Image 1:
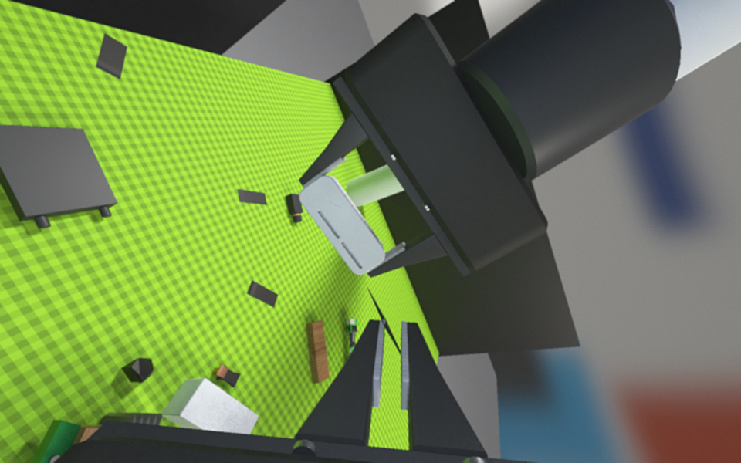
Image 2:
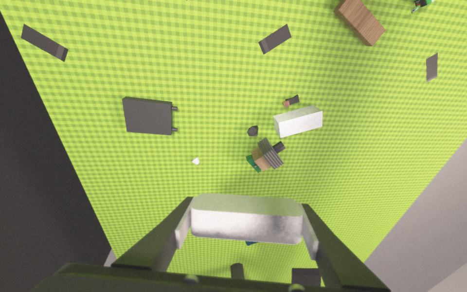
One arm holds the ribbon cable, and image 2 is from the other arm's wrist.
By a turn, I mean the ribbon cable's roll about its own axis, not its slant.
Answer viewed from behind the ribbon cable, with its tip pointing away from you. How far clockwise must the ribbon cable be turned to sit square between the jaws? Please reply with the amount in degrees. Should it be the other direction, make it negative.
30
